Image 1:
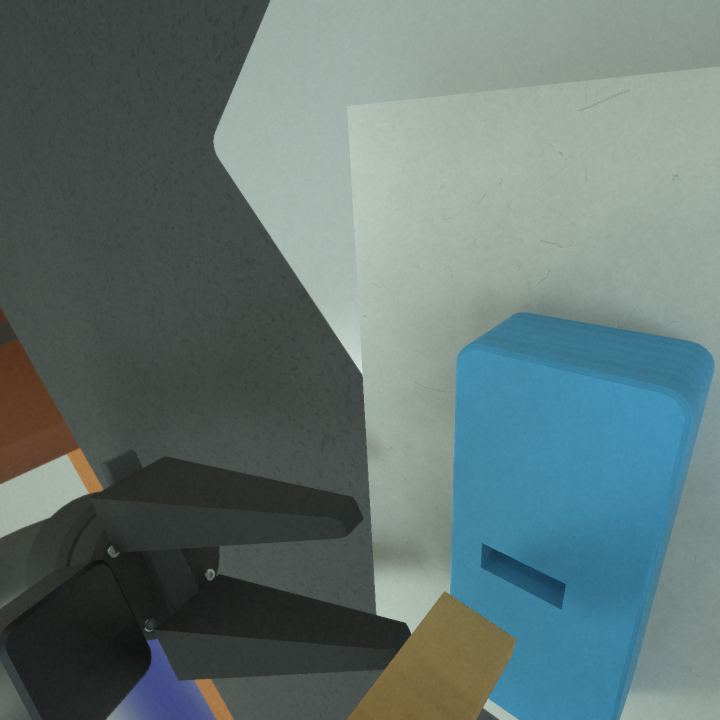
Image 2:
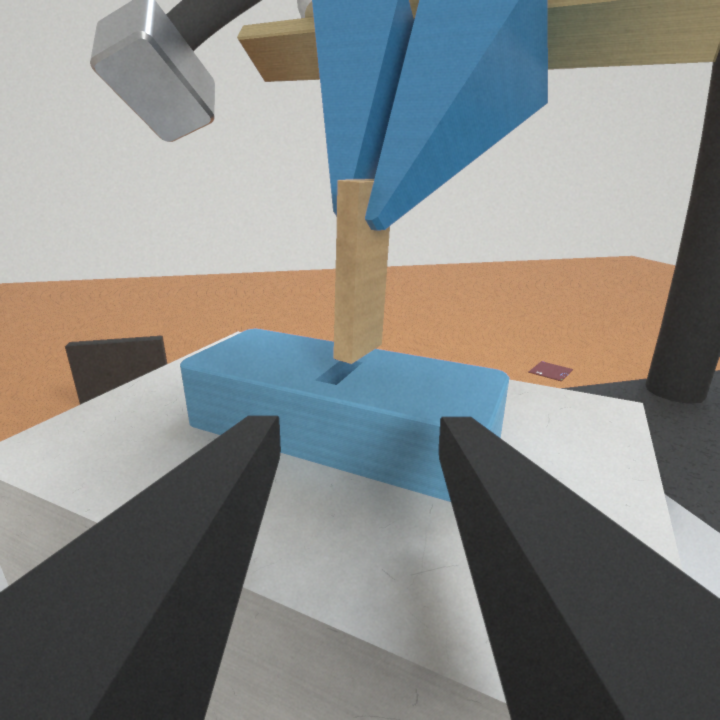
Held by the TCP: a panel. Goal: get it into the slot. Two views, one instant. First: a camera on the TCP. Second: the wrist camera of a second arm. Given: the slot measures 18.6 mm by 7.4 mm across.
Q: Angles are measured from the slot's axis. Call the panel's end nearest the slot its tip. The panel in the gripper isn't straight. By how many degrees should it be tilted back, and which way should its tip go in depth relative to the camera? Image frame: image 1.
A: 2°, tip away from the camera
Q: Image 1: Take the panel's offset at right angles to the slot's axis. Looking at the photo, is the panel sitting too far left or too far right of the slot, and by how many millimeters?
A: Too far left, 1.9 mm
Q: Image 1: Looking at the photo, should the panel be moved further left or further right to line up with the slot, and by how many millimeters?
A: Further right, 1.9 mm
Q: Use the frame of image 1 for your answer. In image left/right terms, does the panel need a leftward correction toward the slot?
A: No
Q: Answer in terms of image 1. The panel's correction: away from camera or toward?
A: Toward the camera.
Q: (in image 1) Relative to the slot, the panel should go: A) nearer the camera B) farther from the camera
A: A
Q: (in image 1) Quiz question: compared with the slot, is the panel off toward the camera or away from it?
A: Away from it
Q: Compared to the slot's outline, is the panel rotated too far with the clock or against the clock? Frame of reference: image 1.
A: with
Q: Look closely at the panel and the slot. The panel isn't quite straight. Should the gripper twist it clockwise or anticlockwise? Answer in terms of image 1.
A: anticlockwise
